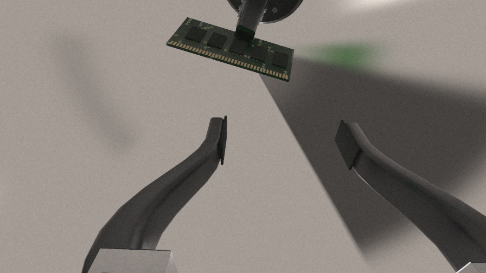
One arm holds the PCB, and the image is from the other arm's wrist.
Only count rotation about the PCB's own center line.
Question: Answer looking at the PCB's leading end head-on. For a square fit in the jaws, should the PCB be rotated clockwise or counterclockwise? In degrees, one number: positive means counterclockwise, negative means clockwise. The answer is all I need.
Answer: -9
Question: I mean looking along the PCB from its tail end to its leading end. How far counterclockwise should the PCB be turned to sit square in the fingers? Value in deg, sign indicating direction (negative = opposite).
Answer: 9
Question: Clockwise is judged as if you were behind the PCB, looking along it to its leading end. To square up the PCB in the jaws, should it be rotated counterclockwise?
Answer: yes
